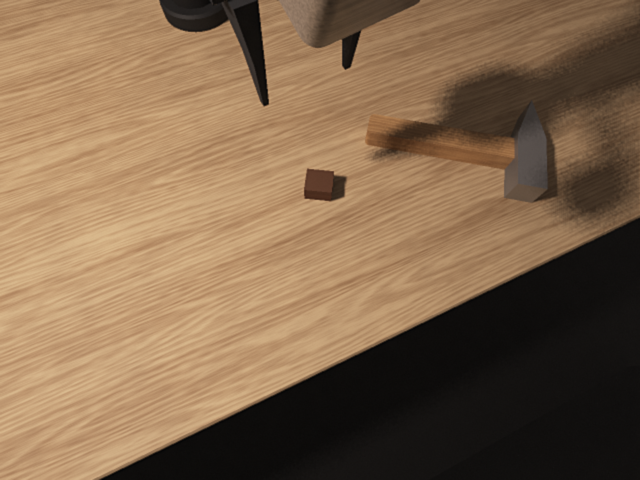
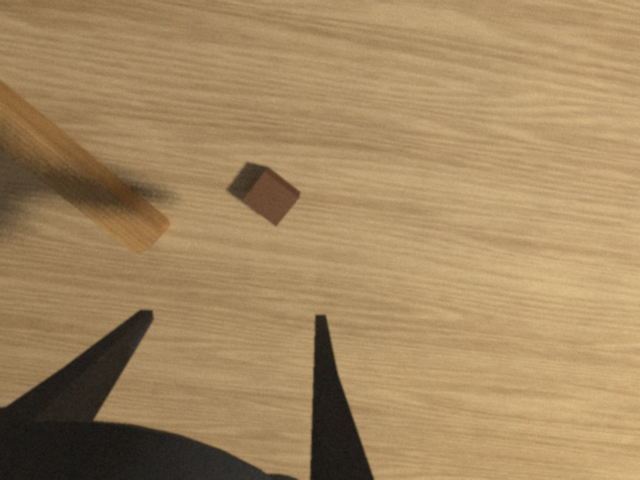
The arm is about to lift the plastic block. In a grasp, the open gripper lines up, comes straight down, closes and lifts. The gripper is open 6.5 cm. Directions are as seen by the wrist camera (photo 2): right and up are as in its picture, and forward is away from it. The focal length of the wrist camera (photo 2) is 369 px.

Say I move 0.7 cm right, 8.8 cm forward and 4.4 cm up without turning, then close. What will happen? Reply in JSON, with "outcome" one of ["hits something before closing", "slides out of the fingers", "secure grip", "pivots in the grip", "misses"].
{"outcome": "misses"}

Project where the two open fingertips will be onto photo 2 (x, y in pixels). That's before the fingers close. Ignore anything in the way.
[226, 217] and [327, 220]
